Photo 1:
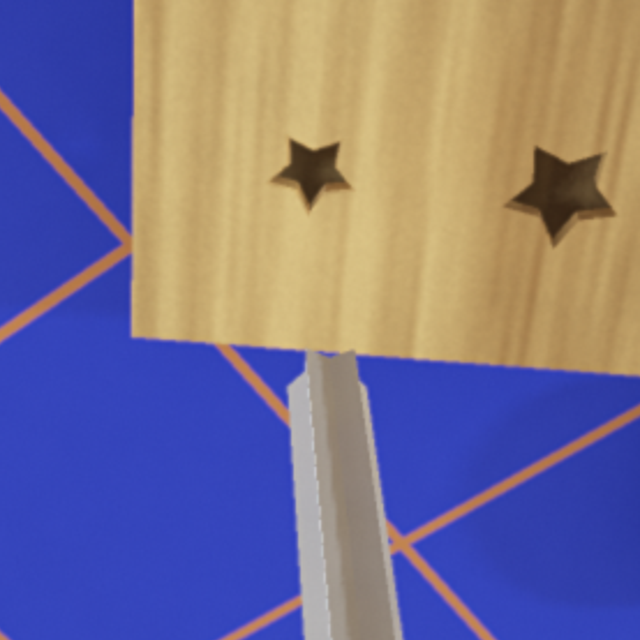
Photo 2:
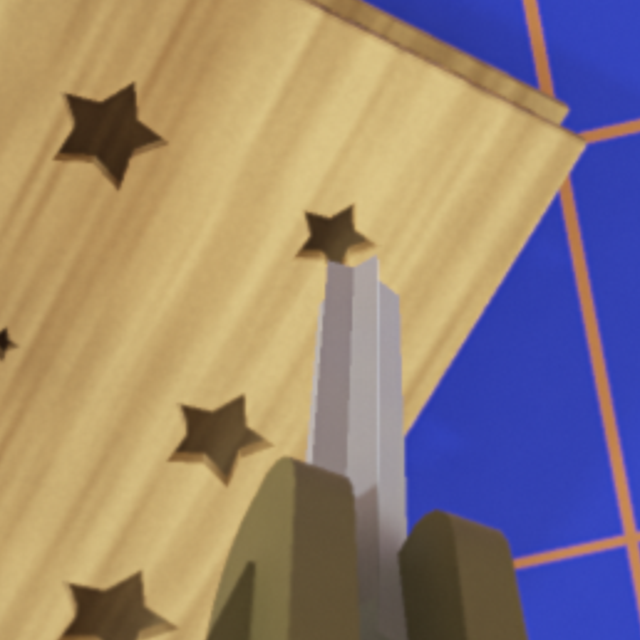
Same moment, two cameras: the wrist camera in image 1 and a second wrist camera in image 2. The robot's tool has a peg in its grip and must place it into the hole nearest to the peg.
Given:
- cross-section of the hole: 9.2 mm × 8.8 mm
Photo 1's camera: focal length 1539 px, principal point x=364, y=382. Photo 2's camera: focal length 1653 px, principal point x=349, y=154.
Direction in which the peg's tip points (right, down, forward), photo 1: [-0.08, -0.55, 0.83]
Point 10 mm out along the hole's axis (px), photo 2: x=337, y=278
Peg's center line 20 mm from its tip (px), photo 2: x=354, y=386
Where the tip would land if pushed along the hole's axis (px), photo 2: x=341, y=173
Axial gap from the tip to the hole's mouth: 29.0 mm
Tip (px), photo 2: x=357, y=289
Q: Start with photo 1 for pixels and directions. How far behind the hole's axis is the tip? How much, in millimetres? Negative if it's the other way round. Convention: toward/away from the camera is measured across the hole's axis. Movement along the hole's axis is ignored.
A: +7.5
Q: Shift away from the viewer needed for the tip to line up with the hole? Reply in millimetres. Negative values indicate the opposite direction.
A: -7.5
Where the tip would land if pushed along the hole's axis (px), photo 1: x=334, y=236
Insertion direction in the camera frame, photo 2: [-0.06, -0.36, 0.93]
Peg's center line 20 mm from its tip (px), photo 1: x=341, y=505
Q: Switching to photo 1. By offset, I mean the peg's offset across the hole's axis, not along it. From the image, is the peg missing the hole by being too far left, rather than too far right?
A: No
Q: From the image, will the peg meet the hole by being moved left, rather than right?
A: Yes
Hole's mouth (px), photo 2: x=333, y=240
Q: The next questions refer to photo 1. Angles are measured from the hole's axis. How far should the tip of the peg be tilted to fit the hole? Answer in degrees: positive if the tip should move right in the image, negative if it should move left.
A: +5°
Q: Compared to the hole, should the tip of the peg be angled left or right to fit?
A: Right.
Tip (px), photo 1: x=327, y=376
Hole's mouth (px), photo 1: x=312, y=173
